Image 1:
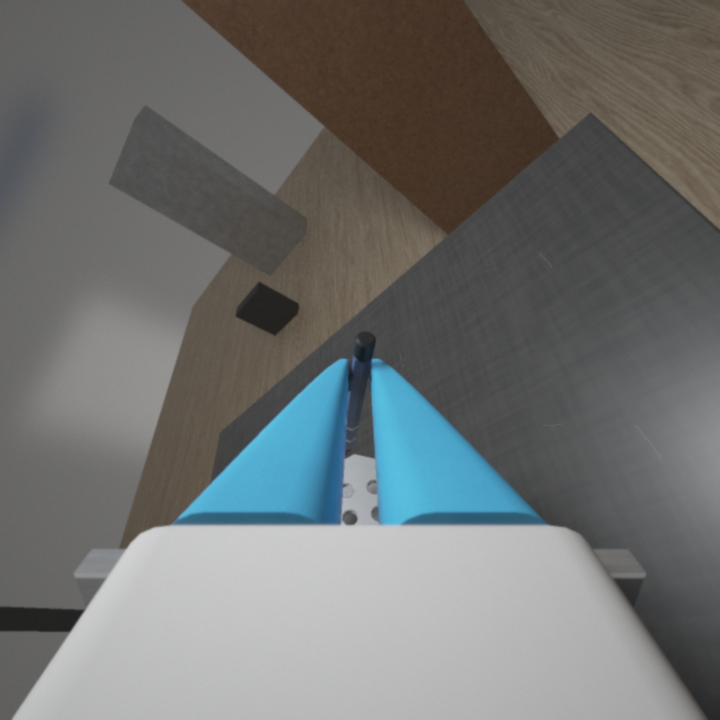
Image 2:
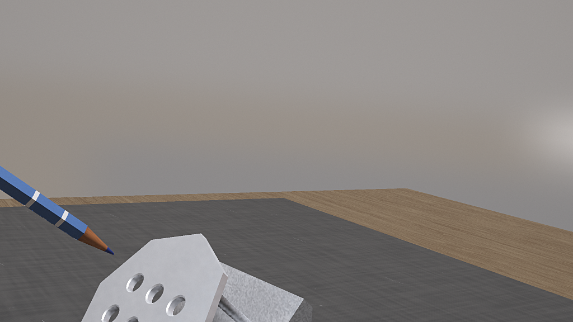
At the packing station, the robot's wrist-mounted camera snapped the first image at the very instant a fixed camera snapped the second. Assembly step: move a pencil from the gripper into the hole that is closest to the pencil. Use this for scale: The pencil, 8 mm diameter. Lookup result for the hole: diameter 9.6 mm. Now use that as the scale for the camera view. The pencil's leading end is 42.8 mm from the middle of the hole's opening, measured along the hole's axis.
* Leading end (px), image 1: (345, 455)
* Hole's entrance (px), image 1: (346, 490)
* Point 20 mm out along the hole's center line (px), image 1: (346, 475)
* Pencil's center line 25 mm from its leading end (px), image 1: (348, 437)
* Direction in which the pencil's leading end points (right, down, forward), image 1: [-0.10, 0.60, 0.79]
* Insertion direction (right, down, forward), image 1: [0.00, 0.70, 0.71]
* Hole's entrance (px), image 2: (175, 305)
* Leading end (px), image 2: (113, 254)
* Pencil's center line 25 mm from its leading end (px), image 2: (65, 221)
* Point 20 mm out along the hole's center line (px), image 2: (148, 282)
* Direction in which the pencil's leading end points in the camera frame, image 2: [0.64, 0.59, 0.49]
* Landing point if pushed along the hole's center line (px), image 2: (176, 306)
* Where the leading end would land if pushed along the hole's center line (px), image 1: (347, 489)
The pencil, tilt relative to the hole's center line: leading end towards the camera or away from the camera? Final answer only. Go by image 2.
Towards
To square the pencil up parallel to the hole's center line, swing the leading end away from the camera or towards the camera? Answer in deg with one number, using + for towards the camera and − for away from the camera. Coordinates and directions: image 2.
-8
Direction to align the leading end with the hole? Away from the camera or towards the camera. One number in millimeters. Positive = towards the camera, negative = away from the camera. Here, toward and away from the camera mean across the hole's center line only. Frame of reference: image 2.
-0.6
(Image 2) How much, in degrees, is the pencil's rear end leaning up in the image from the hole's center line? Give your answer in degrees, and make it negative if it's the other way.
-5
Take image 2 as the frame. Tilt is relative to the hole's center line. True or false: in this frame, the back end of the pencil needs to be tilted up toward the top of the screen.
True
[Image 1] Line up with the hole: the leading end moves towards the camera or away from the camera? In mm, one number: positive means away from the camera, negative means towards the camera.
-0.6
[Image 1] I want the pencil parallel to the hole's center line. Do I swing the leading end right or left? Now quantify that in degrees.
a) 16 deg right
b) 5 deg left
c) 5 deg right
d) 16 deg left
c
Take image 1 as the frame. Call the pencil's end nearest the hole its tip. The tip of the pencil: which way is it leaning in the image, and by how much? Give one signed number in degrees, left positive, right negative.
5°
